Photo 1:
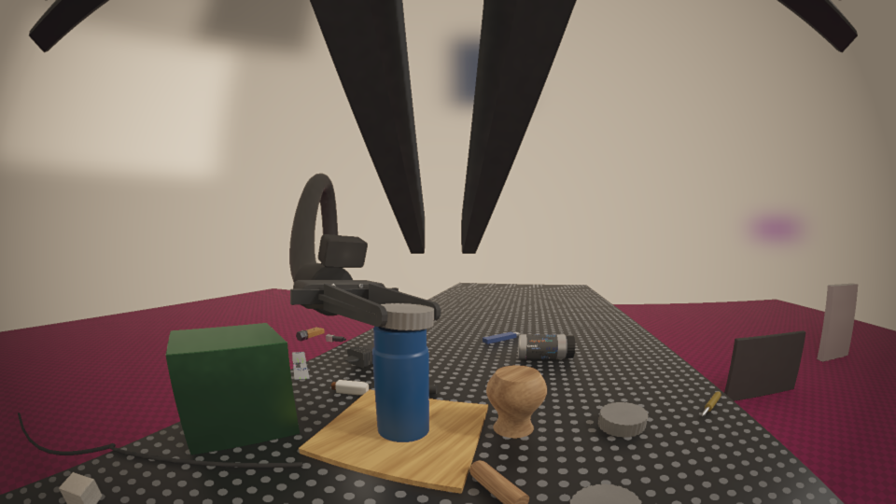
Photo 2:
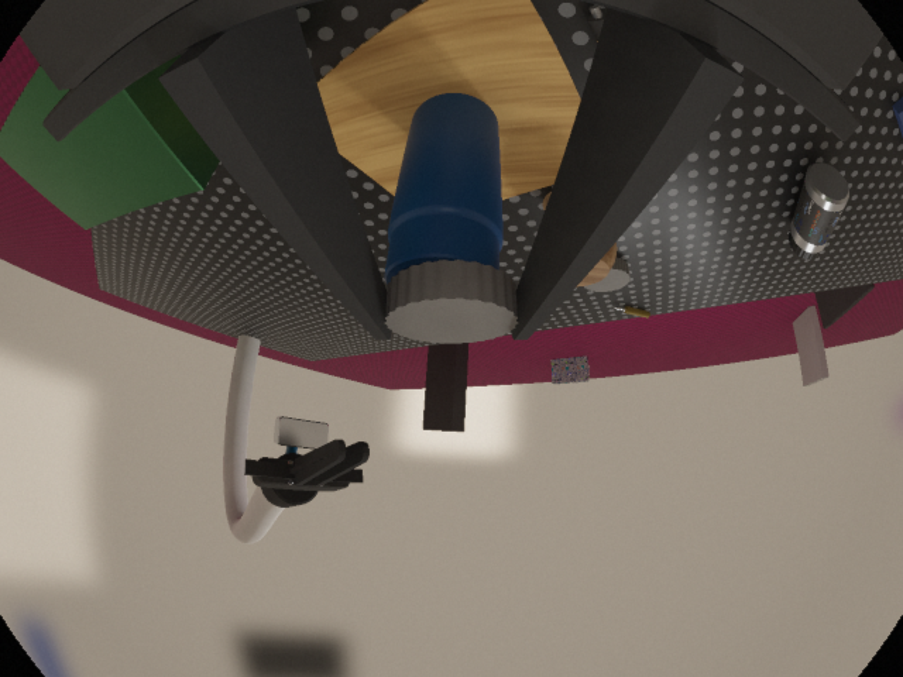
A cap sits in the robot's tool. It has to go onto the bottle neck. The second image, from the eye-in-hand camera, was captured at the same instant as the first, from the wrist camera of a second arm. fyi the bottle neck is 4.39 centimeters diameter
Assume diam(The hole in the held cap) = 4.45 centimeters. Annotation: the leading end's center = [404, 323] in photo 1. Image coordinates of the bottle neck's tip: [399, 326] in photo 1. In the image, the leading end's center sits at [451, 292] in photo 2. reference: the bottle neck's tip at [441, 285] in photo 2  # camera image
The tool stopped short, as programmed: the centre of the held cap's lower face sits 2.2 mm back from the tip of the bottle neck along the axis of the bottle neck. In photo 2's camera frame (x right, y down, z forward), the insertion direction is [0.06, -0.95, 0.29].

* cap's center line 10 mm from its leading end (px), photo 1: [404, 311]
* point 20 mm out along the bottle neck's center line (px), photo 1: [399, 302]
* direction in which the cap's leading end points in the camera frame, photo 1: [-0.05, 1.00, -0.01]
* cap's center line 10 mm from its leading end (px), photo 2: [451, 317]
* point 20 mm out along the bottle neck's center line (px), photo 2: [437, 336]
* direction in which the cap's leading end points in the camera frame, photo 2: [0.00, -0.96, 0.29]
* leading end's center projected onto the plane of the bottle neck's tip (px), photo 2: [451, 287]
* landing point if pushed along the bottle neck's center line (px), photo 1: [404, 326]

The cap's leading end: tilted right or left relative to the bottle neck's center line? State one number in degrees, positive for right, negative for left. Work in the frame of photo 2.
-3

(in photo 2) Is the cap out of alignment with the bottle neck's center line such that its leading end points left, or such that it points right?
left

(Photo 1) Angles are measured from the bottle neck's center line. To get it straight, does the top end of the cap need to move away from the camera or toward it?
Toward

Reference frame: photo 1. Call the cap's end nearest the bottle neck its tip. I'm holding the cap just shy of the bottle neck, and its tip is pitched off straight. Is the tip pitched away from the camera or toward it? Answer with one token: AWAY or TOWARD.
TOWARD

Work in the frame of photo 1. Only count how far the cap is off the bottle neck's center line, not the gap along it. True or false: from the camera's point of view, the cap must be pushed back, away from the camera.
False

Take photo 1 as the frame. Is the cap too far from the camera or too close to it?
Too far from the camera, by 1.6 mm.
